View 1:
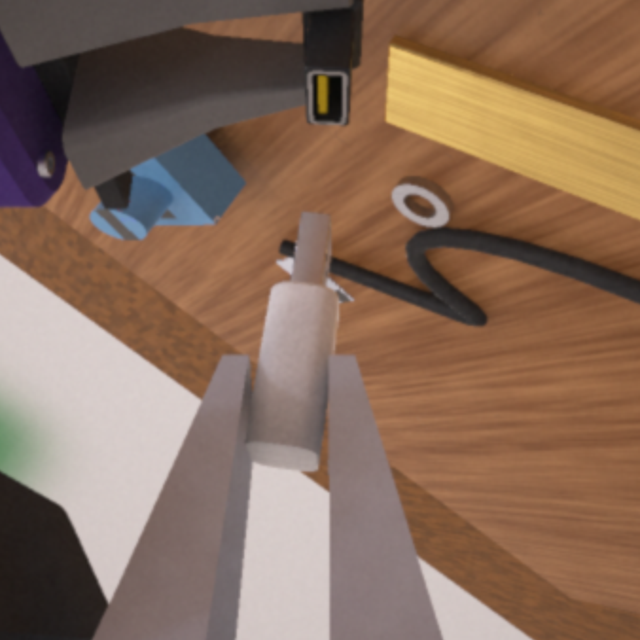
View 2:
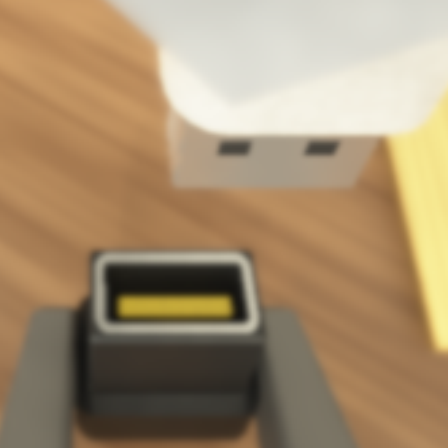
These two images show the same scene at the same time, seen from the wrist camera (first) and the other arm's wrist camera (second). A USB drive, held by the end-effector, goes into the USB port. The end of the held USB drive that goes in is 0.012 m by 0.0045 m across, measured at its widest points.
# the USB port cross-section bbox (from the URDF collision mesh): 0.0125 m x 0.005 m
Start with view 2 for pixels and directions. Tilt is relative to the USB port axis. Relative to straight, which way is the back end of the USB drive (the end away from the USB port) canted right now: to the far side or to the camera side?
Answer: Camera side
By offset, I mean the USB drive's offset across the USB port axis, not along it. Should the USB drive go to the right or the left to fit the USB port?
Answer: It should go to the left.
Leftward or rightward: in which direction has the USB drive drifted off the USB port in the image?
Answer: Rightward
